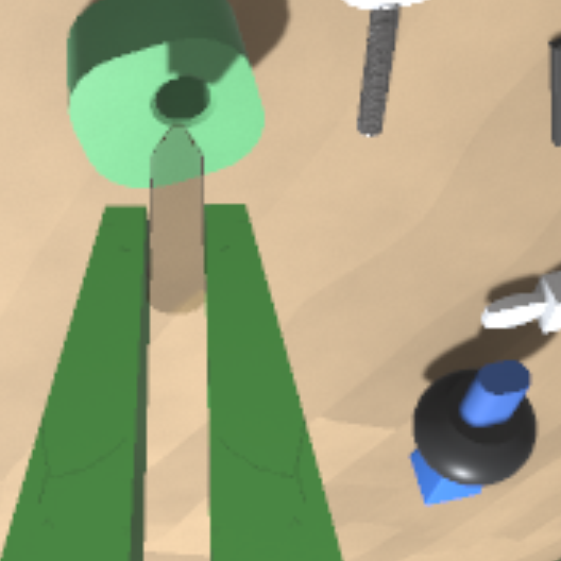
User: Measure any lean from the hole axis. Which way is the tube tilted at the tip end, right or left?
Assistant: Right

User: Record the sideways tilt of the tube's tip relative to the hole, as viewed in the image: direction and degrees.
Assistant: Right, 7.6°

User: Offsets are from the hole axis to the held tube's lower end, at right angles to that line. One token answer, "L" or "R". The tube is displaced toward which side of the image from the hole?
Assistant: L

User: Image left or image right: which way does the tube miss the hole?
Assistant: Image left
